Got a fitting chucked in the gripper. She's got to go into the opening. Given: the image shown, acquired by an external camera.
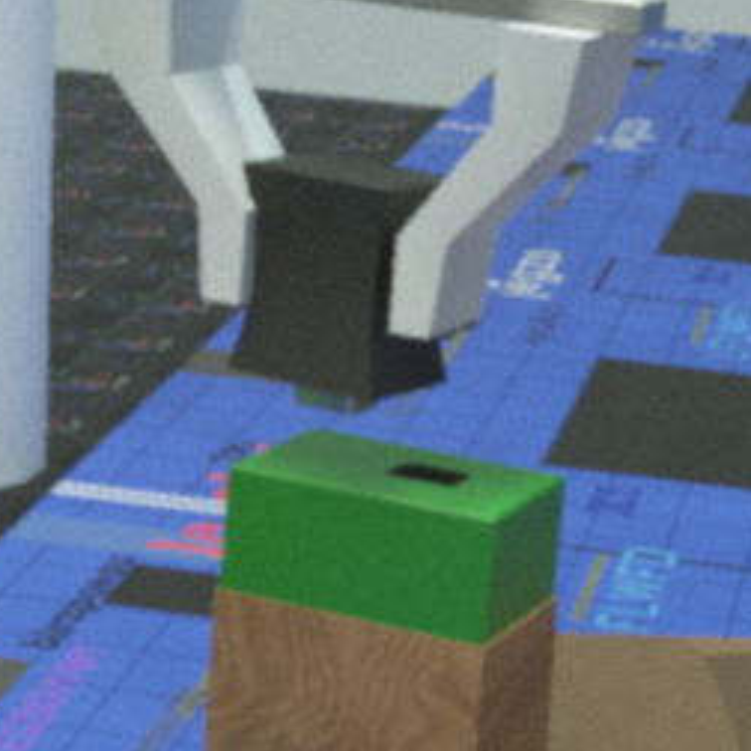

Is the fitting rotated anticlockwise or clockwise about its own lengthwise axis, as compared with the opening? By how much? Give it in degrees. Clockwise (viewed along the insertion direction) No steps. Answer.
10° clockwise

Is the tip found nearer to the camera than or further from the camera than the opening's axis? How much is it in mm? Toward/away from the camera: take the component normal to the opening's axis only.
2.2 mm nearer

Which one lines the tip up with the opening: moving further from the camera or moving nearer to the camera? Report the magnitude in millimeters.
2.2 mm further

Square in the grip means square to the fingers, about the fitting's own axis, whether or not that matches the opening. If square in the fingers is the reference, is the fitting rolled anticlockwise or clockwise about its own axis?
Clockwise

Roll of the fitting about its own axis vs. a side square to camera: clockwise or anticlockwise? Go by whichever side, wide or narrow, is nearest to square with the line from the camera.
Clockwise

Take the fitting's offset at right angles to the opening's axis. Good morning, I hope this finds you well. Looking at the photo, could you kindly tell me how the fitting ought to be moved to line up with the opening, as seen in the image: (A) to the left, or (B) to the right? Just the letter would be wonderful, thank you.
B

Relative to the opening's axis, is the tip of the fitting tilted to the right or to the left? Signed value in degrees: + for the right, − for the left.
0

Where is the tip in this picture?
x=335, y=405

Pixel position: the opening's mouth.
x=429, y=474

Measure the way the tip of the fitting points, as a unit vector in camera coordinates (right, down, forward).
[-0.09, 0.98, 0.20]

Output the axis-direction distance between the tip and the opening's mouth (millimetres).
11.7

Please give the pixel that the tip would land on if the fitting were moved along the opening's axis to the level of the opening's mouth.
x=329, y=469
